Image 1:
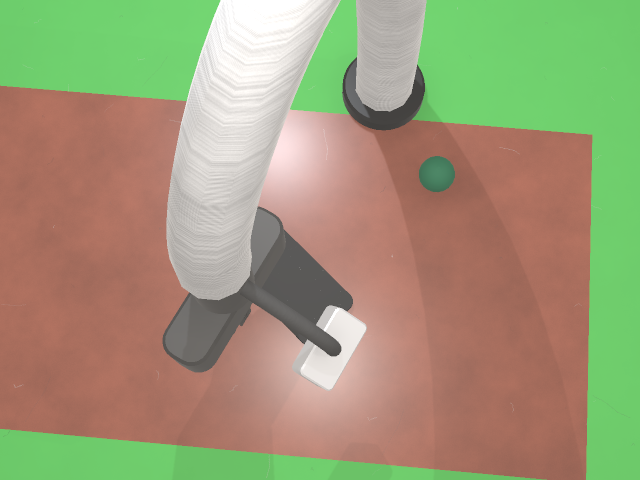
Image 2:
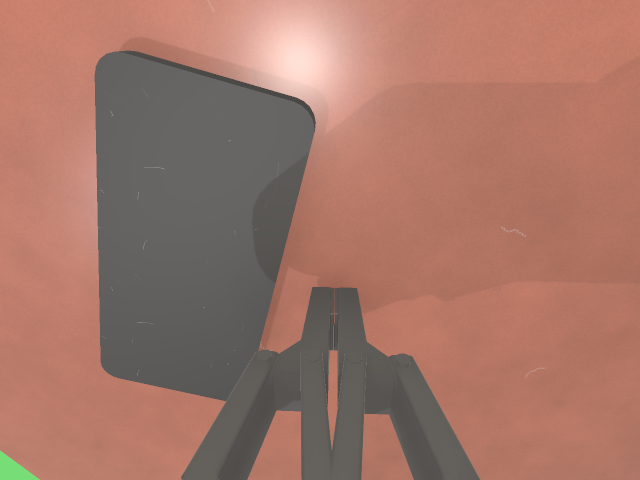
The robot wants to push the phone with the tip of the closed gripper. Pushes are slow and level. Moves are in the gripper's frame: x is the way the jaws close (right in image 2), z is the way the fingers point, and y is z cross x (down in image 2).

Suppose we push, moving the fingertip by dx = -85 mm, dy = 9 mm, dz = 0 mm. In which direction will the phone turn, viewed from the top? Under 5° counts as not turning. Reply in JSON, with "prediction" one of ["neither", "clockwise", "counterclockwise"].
{"prediction": "clockwise"}

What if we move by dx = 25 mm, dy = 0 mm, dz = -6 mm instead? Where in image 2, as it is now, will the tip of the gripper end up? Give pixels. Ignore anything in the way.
(394, 316)

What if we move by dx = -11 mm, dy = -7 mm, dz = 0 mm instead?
(307, 292)
